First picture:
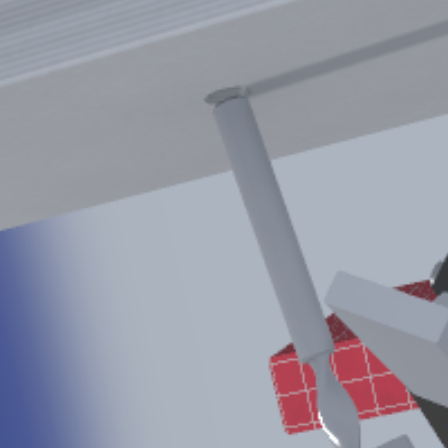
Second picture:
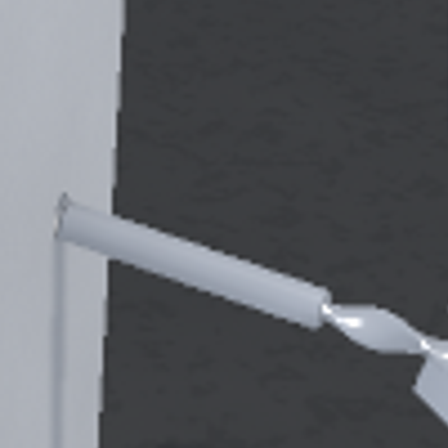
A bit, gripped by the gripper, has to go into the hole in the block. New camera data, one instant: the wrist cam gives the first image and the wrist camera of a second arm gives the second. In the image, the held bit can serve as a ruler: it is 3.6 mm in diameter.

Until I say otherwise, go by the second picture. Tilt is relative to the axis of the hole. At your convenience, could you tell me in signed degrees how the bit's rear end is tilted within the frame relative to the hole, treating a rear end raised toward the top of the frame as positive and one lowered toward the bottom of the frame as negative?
-9°
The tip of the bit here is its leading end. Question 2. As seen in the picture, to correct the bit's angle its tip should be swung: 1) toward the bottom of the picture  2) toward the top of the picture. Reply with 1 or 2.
1
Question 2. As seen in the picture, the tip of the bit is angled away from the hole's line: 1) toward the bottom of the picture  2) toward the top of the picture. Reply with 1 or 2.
2
